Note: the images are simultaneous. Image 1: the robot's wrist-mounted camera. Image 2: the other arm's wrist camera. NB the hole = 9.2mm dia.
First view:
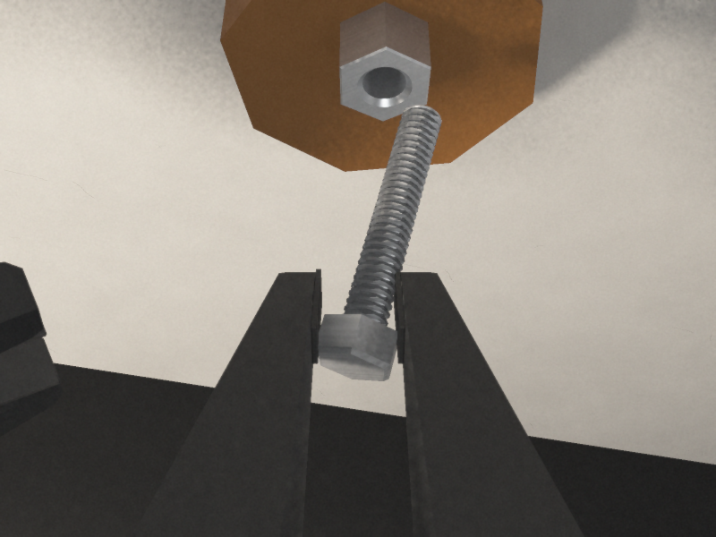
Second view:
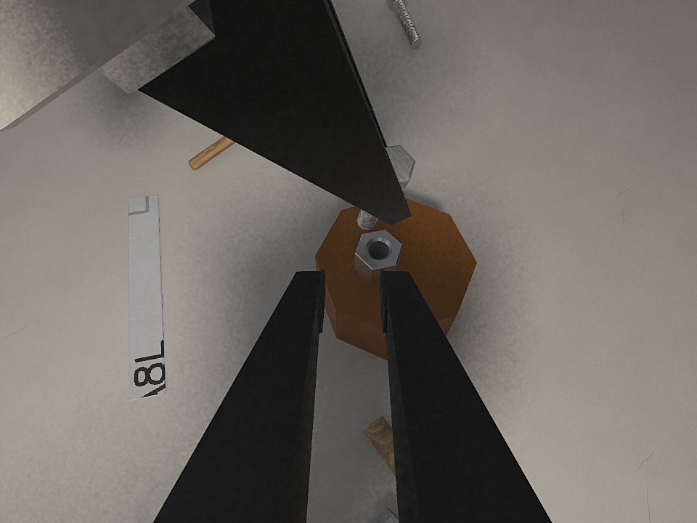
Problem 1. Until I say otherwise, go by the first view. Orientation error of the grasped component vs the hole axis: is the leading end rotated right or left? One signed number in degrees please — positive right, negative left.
+15
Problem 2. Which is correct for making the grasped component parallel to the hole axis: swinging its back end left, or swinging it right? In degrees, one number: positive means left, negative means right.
-15
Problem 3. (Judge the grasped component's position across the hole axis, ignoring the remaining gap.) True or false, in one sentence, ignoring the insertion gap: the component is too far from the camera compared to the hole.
False, it is not too far from the camera.
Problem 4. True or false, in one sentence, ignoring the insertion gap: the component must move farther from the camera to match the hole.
True, it must move farther from the camera.
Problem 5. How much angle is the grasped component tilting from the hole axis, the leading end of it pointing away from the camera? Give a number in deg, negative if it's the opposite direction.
-3
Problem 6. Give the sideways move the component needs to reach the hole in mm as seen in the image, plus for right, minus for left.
-7.3 mm
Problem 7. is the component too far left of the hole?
no
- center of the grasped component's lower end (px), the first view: (422, 117)
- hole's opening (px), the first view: (384, 87)
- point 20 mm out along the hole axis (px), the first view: (386, 163)
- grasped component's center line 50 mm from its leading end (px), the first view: (355, 352)
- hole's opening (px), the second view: (379, 248)
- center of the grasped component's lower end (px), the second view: (365, 221)
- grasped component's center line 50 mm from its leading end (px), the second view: (392, 166)
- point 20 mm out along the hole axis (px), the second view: (382, 222)
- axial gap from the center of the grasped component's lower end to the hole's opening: 12.4 mm
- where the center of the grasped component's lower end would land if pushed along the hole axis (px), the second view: (364, 237)
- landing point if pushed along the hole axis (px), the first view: (419, 70)
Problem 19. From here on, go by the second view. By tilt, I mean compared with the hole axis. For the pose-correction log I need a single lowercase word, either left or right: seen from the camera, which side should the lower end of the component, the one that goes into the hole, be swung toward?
right
